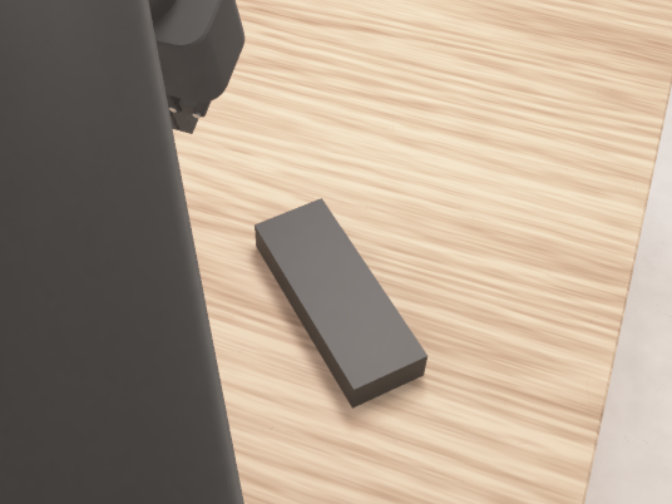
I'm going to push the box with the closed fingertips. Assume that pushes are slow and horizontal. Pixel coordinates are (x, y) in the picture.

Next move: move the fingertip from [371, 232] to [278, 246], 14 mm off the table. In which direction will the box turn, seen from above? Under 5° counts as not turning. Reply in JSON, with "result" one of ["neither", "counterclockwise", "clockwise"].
{"result": "counterclockwise"}
